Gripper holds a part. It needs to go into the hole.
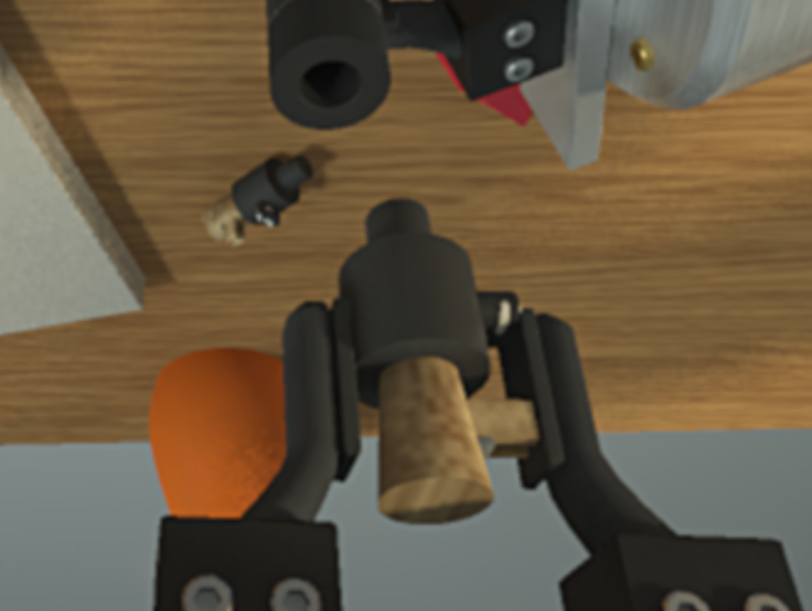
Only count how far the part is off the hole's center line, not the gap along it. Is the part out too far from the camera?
Yes

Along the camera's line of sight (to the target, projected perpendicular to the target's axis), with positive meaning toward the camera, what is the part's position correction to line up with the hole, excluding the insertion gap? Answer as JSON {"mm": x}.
{"mm": 6}

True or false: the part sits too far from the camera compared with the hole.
True

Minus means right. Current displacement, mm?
-7 mm

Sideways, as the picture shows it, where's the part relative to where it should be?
Too far right
